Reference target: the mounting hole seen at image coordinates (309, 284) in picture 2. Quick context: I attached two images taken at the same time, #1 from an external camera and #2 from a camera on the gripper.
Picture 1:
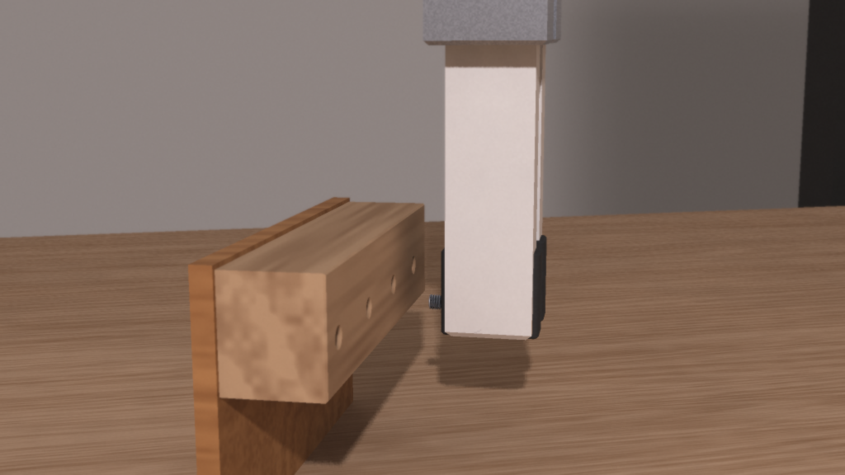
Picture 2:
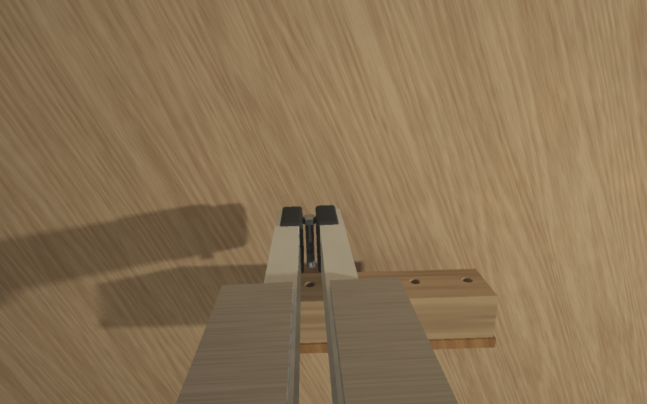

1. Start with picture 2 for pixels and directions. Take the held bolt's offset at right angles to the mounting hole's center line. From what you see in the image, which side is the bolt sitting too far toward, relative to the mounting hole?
The right

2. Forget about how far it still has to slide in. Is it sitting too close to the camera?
No

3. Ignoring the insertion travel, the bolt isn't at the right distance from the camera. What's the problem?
It's too far from the camera.

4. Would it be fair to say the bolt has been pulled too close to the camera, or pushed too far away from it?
pushed
